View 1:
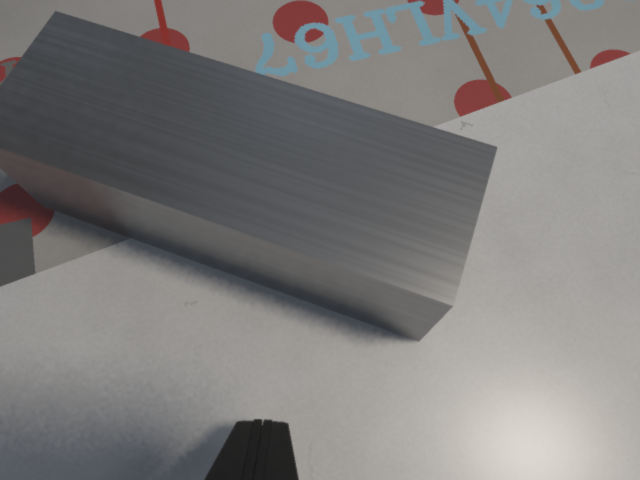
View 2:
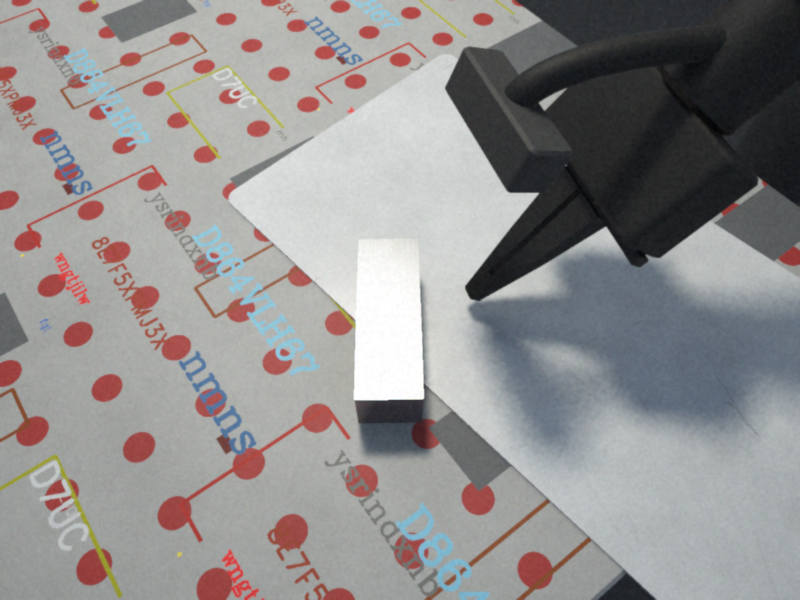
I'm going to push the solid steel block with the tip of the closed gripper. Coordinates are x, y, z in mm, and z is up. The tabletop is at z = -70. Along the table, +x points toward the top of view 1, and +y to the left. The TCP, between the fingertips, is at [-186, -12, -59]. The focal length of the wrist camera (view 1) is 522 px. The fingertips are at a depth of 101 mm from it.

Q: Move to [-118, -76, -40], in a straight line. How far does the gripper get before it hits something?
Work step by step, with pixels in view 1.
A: Path of the gripper's tip: [263, 432] to [572, 85]
Height above the table: 11 mm to 30 mm
After 31 mm, a finger hits the solid steel block at [396, 303].
Answer: About 31 mm

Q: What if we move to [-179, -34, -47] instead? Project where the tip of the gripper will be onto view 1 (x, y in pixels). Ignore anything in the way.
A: [381, 390]

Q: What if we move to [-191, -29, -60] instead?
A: [346, 459]

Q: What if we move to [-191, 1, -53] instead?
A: [186, 461]

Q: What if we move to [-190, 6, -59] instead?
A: [168, 452]
